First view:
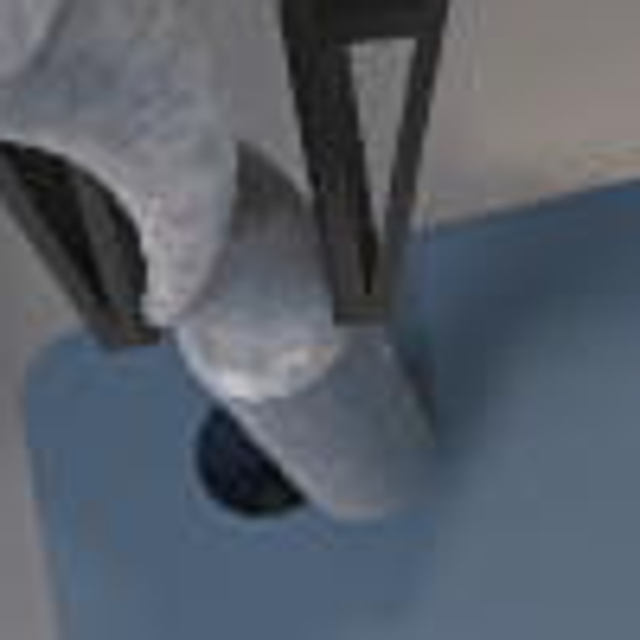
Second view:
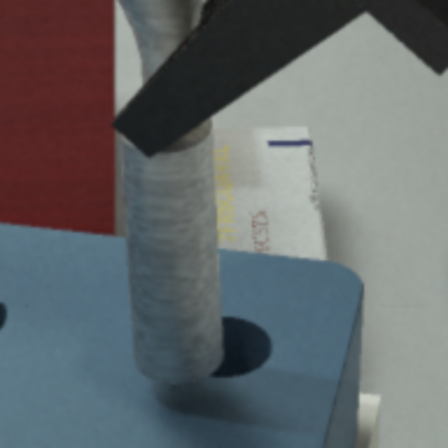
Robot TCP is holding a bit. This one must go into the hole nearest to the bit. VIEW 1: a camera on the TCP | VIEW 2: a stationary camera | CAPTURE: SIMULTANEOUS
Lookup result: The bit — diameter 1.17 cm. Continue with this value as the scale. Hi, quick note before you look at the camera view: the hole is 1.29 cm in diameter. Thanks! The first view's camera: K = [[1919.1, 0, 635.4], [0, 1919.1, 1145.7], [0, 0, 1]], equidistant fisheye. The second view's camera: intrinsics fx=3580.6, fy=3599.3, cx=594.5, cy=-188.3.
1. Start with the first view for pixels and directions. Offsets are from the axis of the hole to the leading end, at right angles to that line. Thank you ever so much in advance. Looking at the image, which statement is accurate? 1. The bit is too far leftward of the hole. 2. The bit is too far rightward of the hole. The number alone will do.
2
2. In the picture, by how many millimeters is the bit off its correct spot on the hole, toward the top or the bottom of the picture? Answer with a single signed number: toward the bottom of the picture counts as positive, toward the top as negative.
+2 mm
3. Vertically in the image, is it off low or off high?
Low
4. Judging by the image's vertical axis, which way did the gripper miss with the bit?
Down
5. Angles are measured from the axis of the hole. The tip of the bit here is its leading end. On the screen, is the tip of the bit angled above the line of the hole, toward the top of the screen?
Yes
